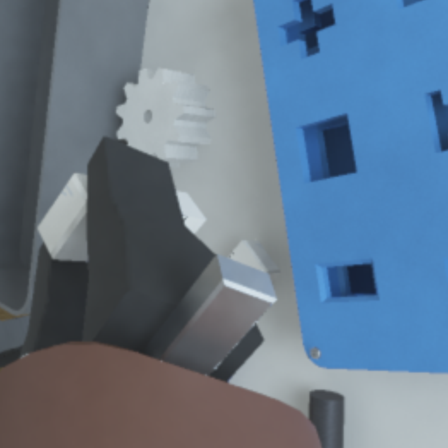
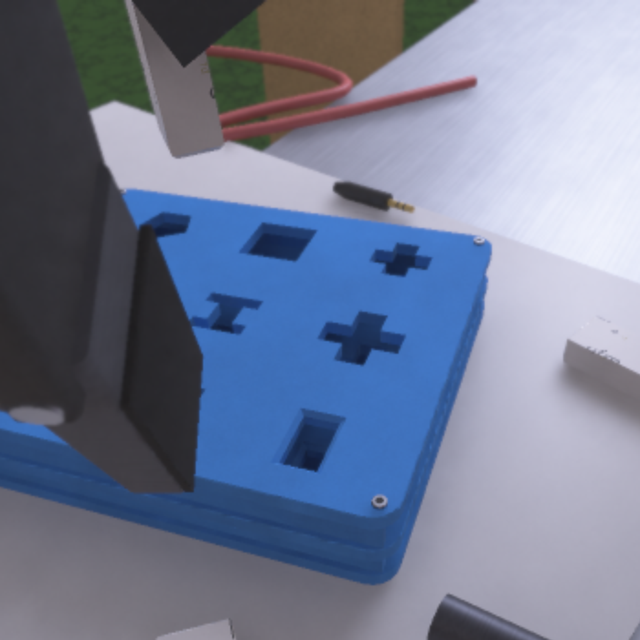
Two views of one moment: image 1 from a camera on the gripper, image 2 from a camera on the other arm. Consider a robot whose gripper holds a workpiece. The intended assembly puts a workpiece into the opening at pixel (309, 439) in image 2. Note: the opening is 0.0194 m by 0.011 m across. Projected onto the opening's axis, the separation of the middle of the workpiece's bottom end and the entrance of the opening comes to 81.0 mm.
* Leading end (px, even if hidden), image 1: [179, 230]
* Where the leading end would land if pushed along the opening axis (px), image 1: [336, 225]
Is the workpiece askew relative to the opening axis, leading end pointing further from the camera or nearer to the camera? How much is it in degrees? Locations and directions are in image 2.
Nearer, 5 degrees
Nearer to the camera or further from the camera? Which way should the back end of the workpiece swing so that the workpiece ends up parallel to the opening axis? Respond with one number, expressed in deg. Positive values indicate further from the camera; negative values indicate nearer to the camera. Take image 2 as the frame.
-5
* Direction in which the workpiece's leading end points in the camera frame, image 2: [0.11, 0.75, 0.65]
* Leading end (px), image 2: [191, 141]
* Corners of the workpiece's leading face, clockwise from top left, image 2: [165, 134], [204, 126], [219, 149], [177, 159]
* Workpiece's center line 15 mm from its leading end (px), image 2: [172, 61]
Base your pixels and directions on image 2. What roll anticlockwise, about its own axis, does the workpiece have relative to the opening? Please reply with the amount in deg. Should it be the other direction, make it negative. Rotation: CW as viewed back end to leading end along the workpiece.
37
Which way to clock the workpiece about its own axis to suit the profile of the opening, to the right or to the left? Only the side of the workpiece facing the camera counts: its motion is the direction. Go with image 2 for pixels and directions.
Left
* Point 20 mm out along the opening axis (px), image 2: [304, 384]
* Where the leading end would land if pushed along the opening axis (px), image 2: [242, 425]
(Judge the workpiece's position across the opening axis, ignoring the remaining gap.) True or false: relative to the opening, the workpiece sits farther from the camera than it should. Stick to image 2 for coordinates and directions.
True
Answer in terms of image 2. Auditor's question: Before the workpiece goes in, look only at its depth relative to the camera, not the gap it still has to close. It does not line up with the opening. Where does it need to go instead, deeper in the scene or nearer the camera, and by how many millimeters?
Nearer the camera, 8.9 mm
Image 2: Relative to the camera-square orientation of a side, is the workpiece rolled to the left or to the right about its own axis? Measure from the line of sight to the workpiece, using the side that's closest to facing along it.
Right
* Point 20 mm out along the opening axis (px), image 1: [314, 285]
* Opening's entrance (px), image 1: [346, 281]
